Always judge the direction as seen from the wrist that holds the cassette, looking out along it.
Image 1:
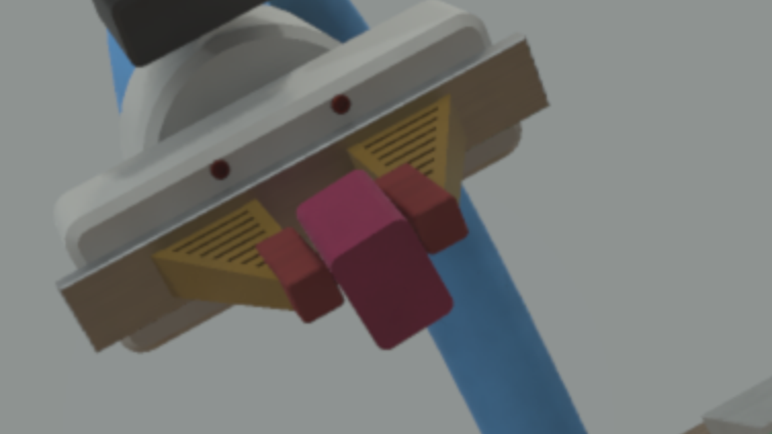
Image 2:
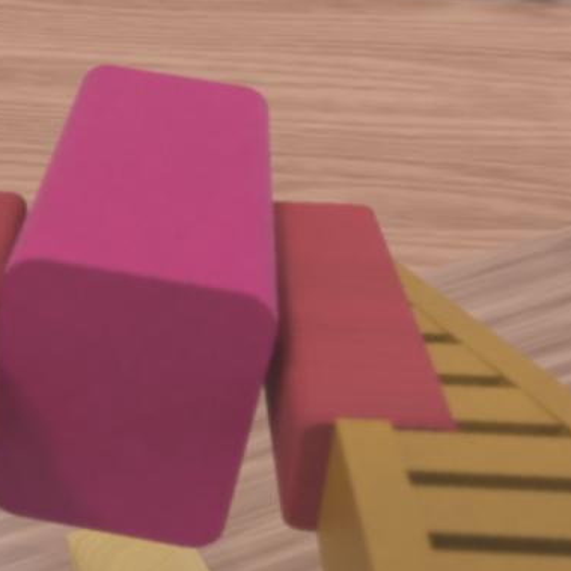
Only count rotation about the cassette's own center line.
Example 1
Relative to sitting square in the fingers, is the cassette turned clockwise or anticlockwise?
Clockwise
